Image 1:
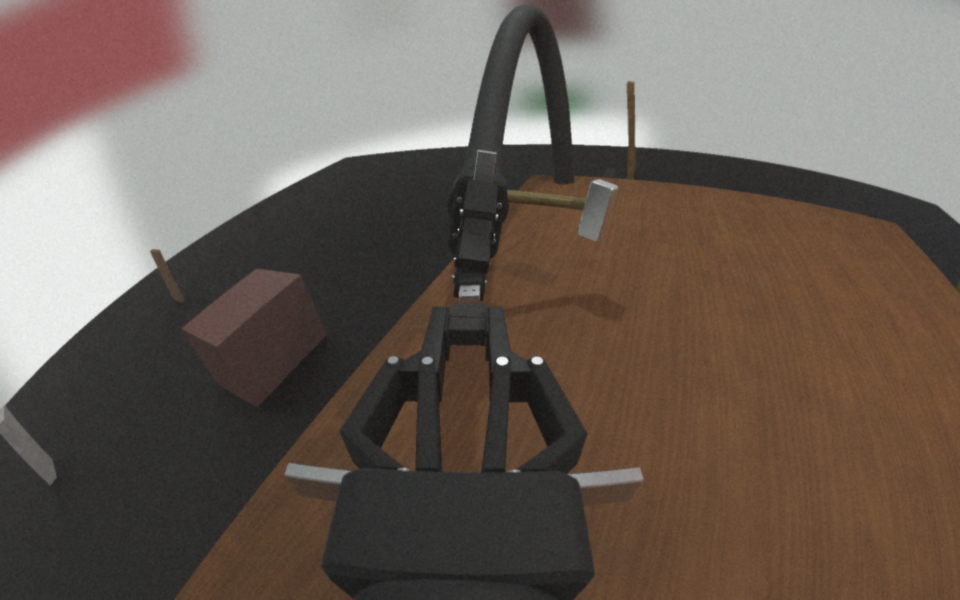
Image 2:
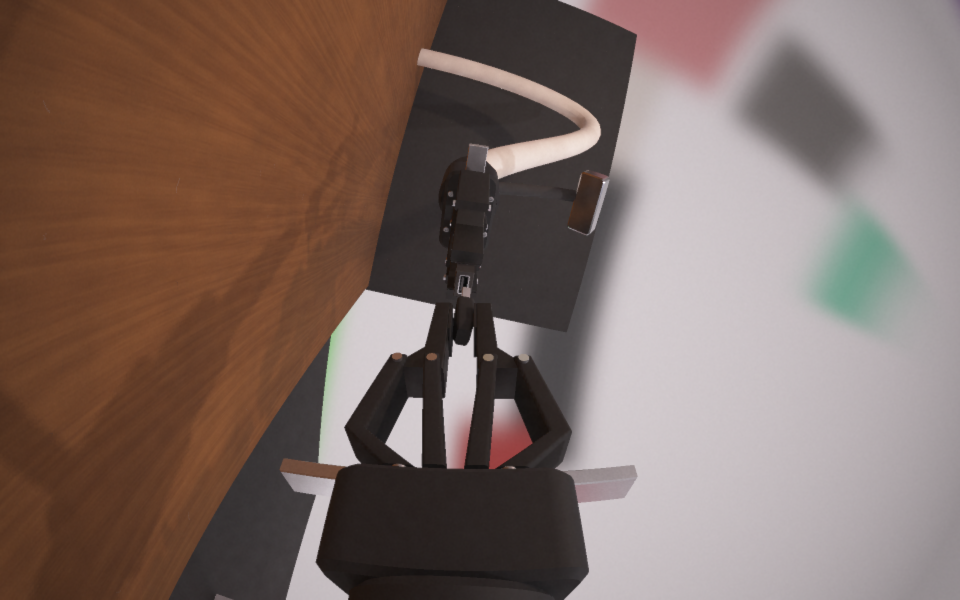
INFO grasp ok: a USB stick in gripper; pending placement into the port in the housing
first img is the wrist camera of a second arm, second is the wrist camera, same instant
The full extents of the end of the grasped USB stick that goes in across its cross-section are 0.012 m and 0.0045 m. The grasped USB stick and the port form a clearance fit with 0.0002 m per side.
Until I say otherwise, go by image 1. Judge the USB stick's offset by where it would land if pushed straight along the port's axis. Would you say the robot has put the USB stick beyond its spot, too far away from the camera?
No

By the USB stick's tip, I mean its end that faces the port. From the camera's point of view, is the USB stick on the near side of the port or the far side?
The near side.

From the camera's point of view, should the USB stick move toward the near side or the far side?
Toward the far side.
